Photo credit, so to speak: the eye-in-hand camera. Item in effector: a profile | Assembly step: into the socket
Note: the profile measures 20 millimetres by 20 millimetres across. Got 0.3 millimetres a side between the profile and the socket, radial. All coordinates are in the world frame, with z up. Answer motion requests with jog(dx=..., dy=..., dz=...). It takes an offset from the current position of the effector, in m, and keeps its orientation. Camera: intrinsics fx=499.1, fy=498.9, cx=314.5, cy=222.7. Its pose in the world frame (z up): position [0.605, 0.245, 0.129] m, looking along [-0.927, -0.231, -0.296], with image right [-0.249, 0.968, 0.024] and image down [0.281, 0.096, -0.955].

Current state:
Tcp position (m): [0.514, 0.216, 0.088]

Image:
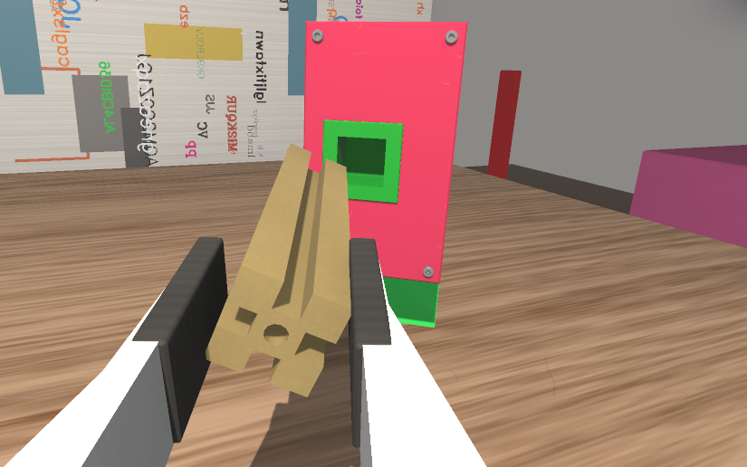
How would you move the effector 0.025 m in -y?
jog(dx=0.000, dy=-0.025, dz=0.000)
